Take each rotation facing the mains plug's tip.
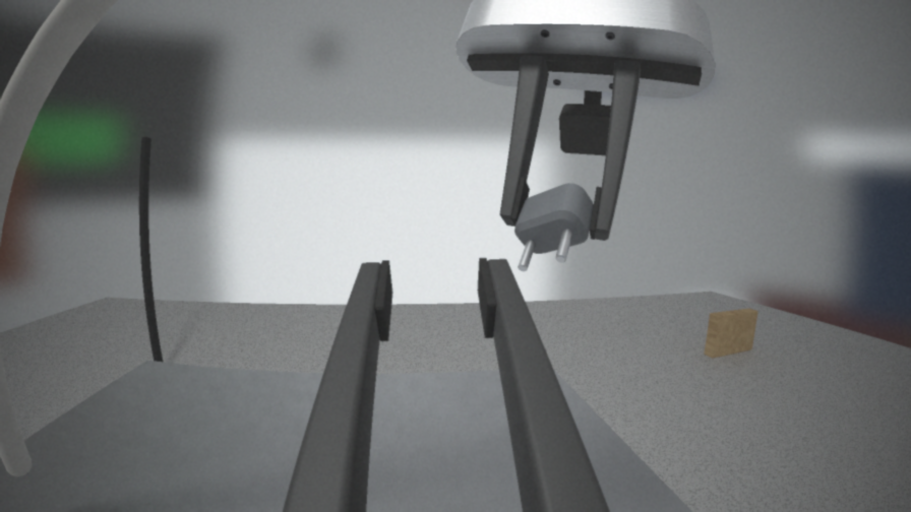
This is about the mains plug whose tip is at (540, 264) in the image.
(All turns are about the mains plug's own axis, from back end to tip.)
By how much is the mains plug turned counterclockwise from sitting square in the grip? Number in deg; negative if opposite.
31

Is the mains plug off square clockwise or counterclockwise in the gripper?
counterclockwise

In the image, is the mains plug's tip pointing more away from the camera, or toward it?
toward
